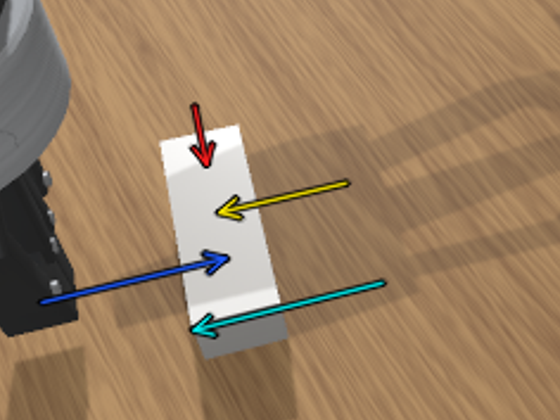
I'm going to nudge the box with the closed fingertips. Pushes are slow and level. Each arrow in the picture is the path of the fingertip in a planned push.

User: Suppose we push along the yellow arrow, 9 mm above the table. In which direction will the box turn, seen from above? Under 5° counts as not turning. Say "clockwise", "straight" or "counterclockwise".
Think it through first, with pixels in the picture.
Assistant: The push goes from (346, 183) to (219, 212).
In the picture, it goes mostly left.
The center of mass is at (222, 236). Projected to the push's height, it's at (223, 241).
The push's line passes above the center of mass.
Pushing left, above the center of mass, turns it counterclockwise.
Answer: counterclockwise
